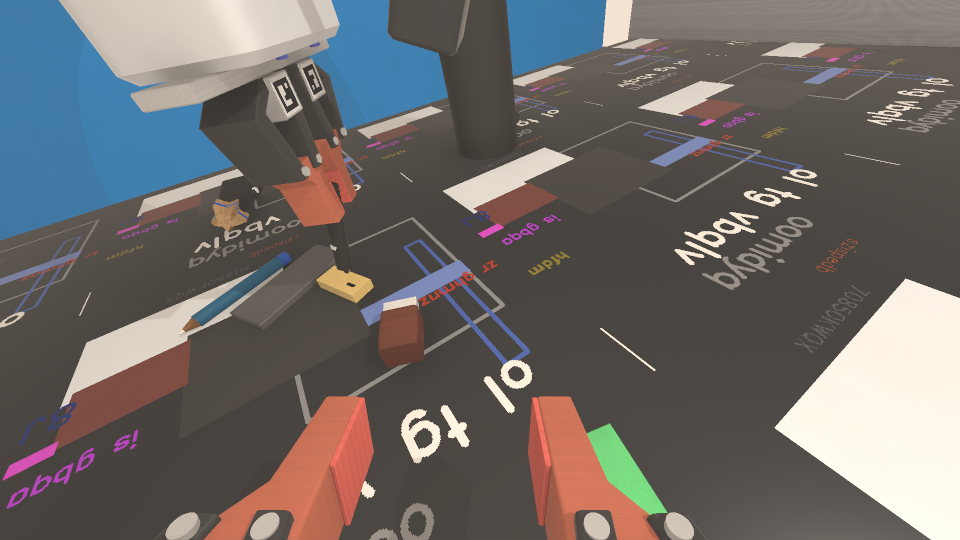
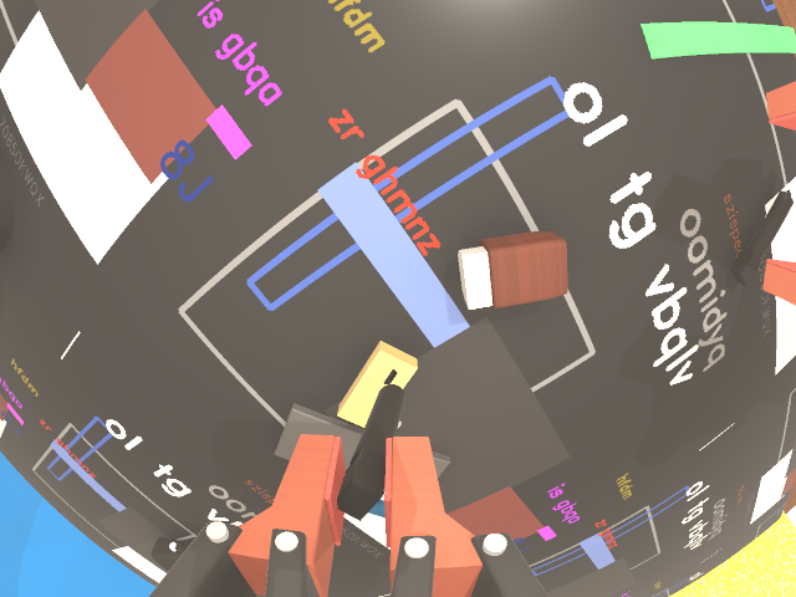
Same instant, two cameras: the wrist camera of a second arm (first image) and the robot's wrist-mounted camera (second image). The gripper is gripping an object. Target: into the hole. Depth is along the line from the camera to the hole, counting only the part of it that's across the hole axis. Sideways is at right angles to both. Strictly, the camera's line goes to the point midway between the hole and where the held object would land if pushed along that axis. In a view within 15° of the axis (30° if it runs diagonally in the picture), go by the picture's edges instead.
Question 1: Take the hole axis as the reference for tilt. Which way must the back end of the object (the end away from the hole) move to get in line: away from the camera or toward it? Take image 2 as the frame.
Away from the camera
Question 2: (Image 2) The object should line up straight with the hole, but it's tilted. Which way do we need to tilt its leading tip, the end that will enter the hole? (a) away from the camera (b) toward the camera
b
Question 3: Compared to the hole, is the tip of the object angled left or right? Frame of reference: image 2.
Right.
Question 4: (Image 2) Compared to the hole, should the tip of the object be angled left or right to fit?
Left.
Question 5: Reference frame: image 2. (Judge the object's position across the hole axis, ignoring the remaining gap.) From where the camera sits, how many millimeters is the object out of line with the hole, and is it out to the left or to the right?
1.1 mm, to the right
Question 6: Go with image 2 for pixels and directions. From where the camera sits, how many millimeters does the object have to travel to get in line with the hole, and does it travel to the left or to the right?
1.1 mm, to the left
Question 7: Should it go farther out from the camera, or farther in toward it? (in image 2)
Farther out from the camera, 2.1 mm.
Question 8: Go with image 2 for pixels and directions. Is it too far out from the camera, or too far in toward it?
Too far in toward the camera, 2.1 mm.
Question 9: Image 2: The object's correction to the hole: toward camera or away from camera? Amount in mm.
Away from camera, 2.1 mm.
